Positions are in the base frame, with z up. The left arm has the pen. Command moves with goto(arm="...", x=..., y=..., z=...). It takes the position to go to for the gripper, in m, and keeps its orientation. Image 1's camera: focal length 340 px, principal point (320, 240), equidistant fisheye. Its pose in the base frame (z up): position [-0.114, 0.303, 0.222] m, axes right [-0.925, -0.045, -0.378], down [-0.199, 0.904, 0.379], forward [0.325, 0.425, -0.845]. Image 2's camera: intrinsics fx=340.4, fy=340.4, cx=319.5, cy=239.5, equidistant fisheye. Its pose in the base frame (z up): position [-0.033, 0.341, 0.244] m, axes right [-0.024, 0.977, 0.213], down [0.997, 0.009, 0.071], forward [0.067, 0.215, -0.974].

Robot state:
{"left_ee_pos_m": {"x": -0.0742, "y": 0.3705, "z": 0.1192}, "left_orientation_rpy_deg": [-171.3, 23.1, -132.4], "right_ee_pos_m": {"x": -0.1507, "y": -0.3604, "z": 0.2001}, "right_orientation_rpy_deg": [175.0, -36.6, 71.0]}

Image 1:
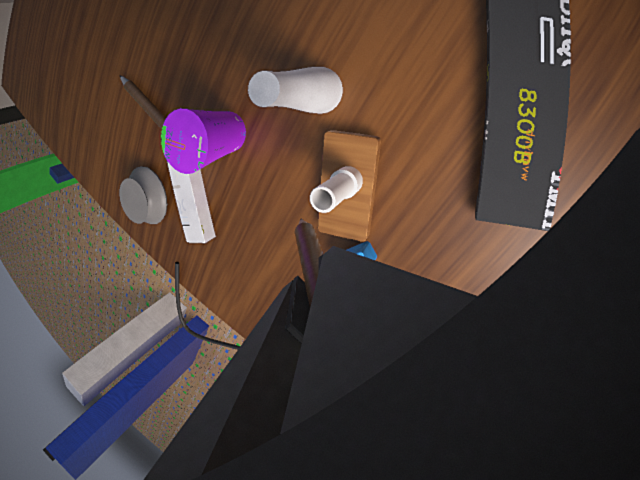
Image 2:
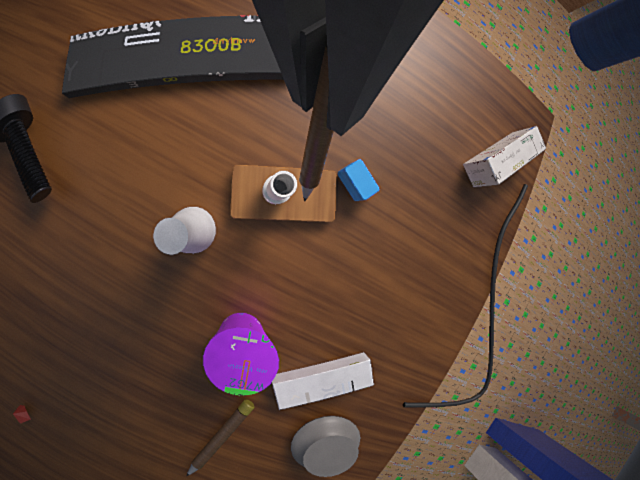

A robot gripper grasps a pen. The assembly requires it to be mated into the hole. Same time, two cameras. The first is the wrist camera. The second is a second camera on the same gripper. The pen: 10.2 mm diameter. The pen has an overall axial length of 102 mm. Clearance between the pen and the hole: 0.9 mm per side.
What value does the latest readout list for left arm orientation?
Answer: [-171.3, 23.1, -132.4]
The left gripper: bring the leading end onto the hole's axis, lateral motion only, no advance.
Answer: goto(arm="left", x=-0.0833, y=0.3597, z=0.1192)
